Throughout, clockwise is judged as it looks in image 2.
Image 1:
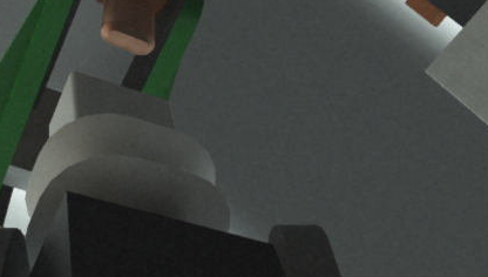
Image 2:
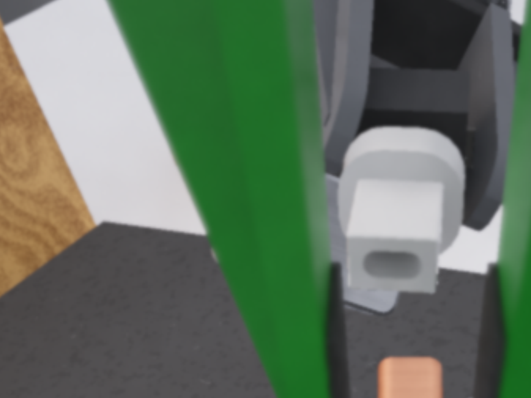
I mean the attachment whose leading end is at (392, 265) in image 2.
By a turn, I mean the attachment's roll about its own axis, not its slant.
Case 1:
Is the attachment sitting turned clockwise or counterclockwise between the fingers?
counterclockwise

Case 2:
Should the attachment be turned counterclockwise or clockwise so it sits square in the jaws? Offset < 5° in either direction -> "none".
clockwise
